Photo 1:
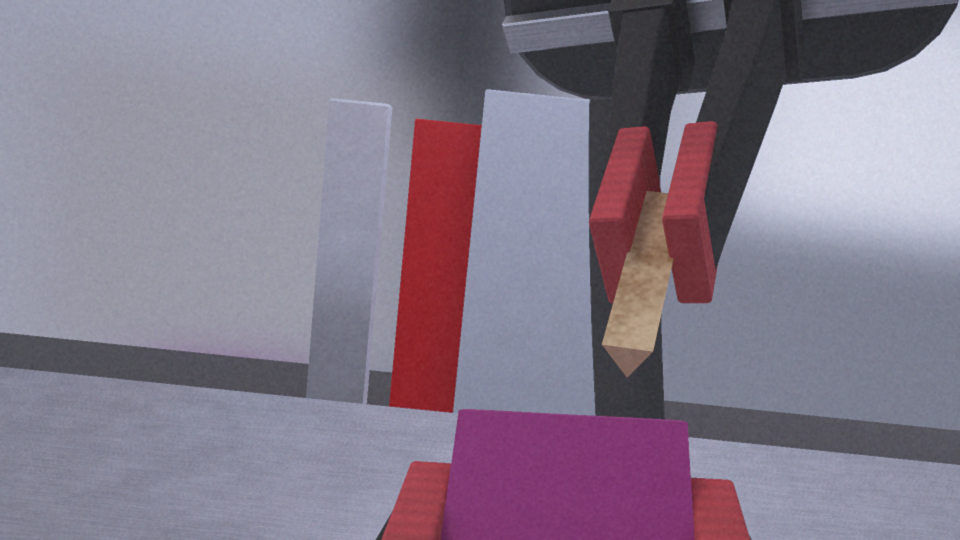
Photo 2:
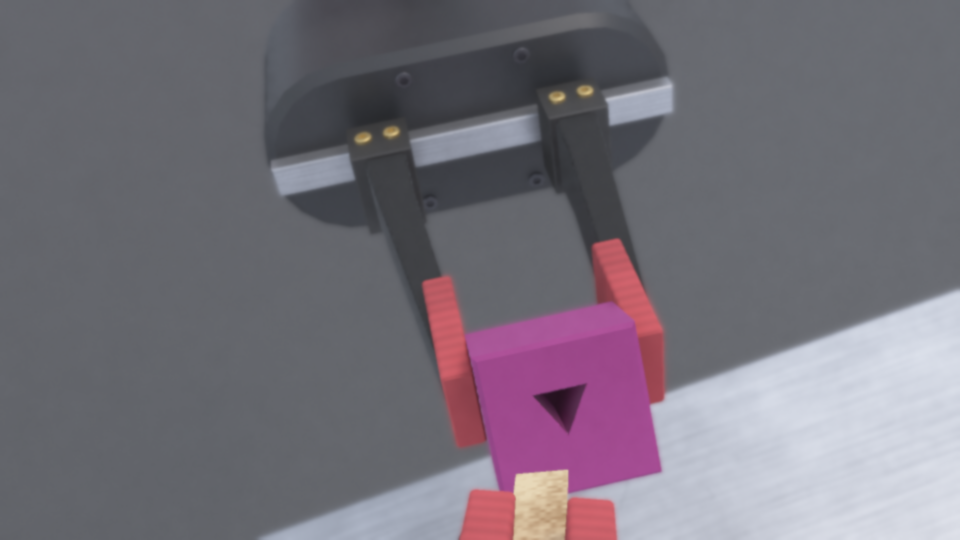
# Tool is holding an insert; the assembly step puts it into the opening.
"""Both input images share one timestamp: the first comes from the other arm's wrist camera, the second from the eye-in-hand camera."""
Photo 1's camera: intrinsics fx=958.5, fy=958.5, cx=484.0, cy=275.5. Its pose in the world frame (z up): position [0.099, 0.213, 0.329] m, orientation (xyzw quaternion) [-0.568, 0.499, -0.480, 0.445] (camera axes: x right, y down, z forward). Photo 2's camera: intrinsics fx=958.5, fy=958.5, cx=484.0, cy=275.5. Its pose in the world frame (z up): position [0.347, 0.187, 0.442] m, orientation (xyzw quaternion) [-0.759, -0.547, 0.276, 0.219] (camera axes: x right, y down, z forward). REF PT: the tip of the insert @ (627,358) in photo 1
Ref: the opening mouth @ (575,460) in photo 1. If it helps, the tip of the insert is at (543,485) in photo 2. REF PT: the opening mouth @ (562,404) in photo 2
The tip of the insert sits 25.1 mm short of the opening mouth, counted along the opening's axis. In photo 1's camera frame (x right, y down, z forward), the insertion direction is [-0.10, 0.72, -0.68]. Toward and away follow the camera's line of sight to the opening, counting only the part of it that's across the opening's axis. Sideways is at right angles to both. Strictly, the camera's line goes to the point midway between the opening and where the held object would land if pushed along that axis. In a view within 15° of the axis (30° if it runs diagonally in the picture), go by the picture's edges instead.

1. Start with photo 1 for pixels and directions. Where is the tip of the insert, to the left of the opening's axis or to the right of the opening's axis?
right

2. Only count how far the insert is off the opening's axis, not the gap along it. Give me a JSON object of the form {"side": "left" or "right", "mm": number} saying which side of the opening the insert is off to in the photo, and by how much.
{"side": "right", "mm": 8.3}

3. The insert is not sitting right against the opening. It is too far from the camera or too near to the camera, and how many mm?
Too far from the camera, by 5.5 mm.

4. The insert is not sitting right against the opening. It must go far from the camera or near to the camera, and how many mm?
Near to the camera, by 5.5 mm.

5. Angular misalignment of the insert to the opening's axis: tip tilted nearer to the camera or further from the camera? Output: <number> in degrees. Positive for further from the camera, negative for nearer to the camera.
-4

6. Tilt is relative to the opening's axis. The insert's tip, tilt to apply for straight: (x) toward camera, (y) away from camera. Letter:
y

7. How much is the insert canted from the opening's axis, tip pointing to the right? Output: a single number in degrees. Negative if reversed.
-11

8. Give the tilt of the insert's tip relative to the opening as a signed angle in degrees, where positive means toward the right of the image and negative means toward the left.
-11°

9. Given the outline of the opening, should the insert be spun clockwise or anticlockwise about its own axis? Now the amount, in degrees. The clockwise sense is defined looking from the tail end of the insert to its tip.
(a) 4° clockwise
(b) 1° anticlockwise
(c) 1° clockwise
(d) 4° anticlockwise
d
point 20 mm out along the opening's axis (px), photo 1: (578,360)
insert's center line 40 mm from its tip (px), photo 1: (661,218)
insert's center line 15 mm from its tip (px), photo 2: (541,530)
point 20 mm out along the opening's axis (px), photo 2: (580,437)
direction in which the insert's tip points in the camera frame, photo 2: [0.09, -0.25, 0.96]
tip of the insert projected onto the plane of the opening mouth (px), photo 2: (525,438)
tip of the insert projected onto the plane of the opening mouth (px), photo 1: (628,481)

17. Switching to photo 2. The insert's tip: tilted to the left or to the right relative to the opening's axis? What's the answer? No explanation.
right
